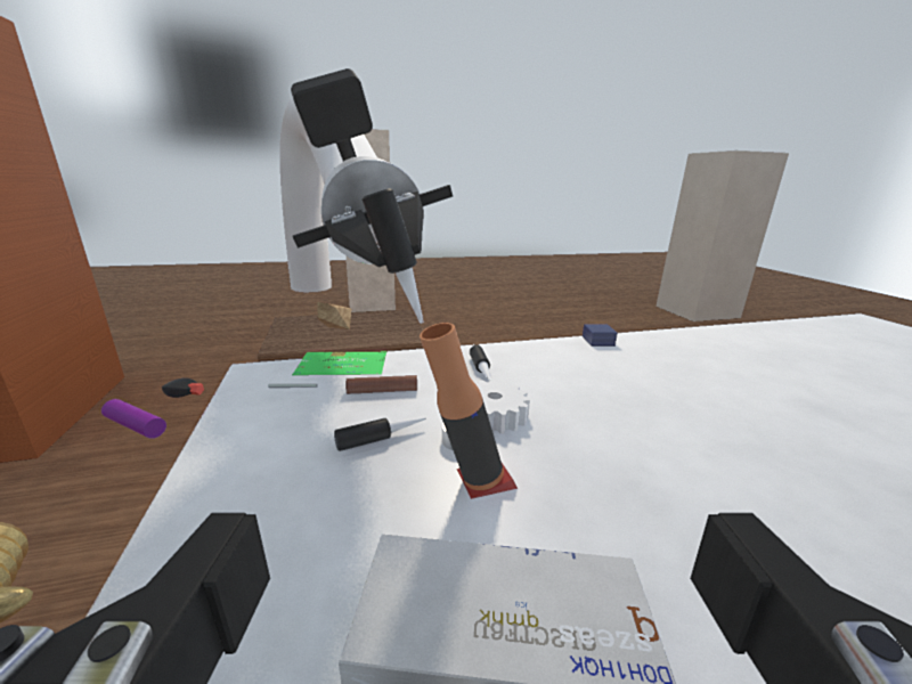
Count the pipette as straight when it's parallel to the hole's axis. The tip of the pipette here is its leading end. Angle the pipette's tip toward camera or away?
away

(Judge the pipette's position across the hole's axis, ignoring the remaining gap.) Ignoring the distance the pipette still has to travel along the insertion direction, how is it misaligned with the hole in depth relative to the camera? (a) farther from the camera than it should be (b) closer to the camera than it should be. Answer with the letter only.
a

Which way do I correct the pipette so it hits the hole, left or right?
right

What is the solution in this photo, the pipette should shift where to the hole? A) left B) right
B

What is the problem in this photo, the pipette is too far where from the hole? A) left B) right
A
